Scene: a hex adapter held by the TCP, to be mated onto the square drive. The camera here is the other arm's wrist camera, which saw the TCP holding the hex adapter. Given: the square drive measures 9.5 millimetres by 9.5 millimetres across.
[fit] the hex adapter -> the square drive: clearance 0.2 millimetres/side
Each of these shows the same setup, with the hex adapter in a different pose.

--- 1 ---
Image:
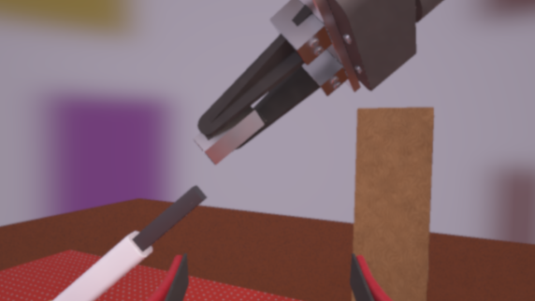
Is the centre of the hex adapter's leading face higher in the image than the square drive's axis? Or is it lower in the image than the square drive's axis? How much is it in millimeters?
Higher, 15.3 mm

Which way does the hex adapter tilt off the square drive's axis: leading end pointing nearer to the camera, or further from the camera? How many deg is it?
Nearer, 14°

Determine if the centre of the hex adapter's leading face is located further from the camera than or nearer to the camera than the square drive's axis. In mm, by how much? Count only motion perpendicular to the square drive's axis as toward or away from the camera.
Further, 7.4 mm

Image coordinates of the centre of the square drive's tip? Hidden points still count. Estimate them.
(199, 192)

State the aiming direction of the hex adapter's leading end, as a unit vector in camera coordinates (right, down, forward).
[-0.75, 0.64, -0.16]

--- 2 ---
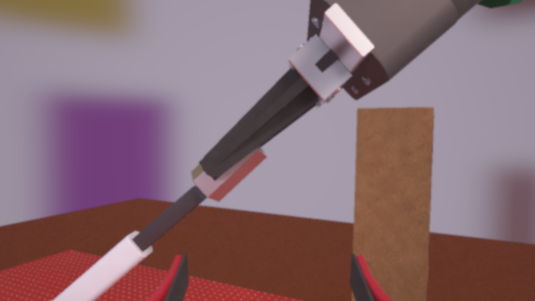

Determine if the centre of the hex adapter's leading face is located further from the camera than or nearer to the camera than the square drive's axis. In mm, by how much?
Nearer, 4.9 mm

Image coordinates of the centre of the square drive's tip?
(199, 192)

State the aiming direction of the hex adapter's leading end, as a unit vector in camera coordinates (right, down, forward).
[-0.73, 0.68, 0.09]

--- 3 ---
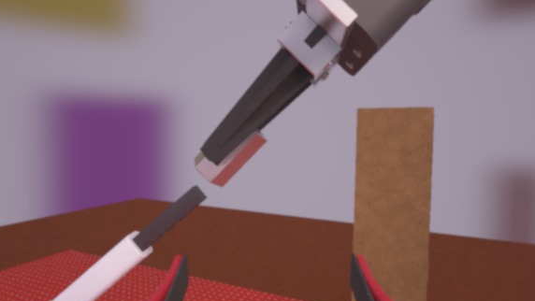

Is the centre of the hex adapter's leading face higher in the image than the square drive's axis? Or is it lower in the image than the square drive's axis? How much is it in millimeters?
Higher, 5.1 mm

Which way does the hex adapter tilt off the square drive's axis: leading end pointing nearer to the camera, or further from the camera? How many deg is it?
Further, 2°

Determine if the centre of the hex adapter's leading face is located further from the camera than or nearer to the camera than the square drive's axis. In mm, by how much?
Nearer, 0.1 mm

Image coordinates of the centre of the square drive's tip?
(199, 192)

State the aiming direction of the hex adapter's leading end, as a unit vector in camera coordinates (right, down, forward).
[-0.69, 0.71, 0.14]

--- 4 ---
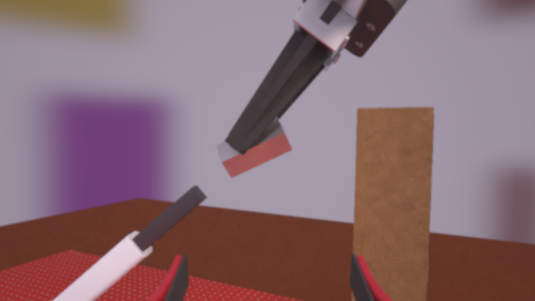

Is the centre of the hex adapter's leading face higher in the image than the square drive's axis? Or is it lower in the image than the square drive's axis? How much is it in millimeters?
Higher, 3.5 mm

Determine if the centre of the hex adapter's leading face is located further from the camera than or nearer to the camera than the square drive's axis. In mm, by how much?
Further, 1.1 mm

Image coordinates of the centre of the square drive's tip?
(199, 192)

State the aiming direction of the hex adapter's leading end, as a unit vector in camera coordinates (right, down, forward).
[-0.90, 0.42, 0.09]

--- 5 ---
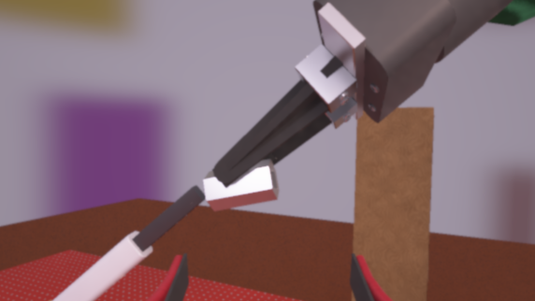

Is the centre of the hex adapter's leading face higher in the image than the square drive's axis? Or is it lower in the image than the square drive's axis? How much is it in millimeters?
Lower, 3.6 mm

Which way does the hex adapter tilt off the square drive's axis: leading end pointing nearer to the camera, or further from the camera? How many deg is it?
Further, 8°

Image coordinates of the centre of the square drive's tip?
(199, 192)

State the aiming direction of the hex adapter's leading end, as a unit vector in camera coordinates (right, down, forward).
[-0.96, 0.20, 0.19]
